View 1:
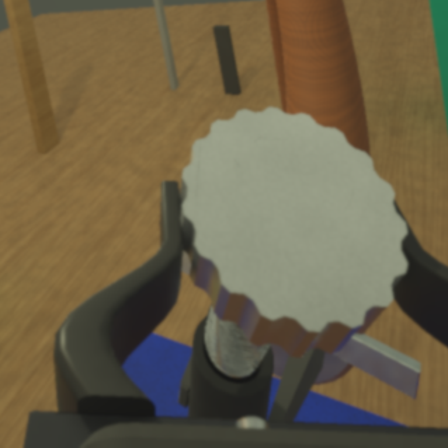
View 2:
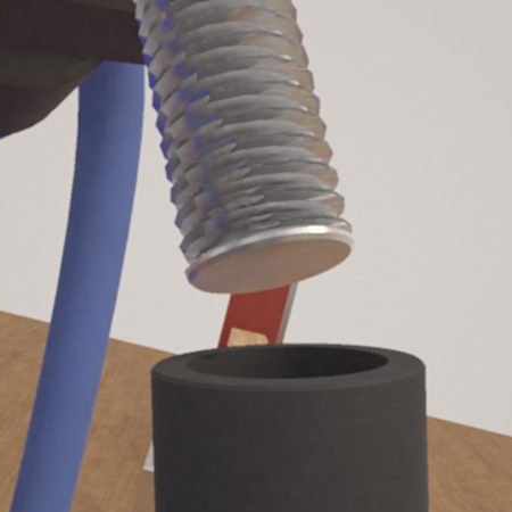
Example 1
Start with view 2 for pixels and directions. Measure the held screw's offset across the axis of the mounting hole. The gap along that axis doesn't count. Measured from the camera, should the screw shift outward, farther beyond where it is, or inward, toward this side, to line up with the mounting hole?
Inward
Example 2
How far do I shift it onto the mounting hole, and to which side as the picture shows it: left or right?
1.3 mm to the right
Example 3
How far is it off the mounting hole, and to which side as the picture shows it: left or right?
1.3 mm to the left
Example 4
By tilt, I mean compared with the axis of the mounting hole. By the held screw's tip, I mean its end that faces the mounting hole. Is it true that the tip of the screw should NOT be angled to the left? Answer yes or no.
no
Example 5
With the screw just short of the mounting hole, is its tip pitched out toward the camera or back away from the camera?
Out toward the camera
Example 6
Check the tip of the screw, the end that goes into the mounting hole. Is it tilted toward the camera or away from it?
Toward the camera
